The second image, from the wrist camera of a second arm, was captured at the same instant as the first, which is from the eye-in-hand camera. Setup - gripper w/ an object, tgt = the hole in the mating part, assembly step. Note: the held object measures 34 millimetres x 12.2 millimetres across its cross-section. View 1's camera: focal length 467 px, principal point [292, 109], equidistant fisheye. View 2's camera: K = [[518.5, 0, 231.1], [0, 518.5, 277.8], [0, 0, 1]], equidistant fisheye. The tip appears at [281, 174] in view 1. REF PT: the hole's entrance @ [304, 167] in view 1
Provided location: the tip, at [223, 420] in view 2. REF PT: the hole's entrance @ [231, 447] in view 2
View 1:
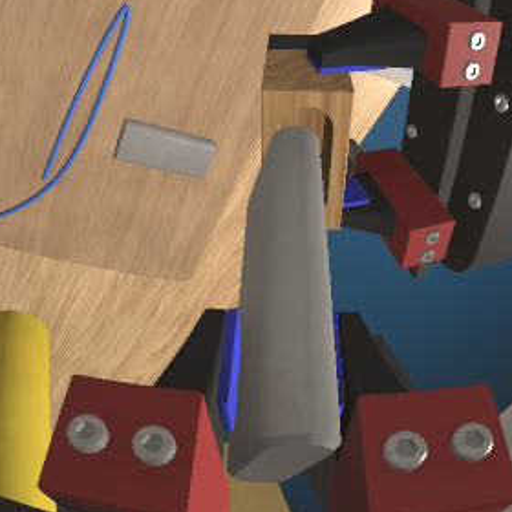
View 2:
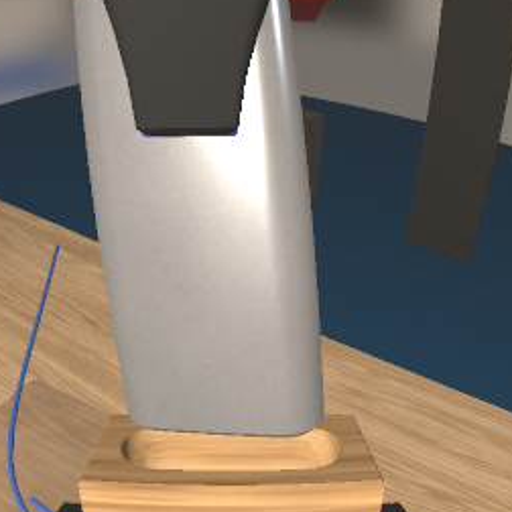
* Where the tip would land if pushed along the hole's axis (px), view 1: [281, 170]
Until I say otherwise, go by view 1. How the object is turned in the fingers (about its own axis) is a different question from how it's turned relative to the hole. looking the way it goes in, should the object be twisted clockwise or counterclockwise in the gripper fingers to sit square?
counterclockwise
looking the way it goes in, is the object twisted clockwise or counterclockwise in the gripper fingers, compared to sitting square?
clockwise
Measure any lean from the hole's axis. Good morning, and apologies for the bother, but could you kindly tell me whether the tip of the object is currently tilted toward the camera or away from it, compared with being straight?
Toward
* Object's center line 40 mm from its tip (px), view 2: [194, 178]
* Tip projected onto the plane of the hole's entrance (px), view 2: [223, 429]
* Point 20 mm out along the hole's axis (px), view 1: [306, 216]
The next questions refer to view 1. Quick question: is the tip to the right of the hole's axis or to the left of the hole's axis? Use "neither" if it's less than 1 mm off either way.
Left
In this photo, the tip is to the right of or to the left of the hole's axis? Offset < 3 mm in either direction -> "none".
Left
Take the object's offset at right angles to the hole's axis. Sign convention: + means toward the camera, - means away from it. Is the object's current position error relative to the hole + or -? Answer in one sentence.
The error is -.
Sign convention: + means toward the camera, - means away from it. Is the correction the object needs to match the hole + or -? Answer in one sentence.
The correction is +.
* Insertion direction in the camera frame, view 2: [0.00, 0.98, 0.21]
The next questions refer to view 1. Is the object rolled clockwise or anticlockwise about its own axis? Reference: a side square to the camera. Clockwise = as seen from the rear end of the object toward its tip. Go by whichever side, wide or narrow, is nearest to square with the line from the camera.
Clockwise
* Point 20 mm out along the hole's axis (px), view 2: [231, 328]
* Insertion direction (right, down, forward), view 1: [0.00, -0.46, 0.89]
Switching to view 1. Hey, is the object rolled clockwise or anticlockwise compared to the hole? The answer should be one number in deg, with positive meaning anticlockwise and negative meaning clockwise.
-16.2
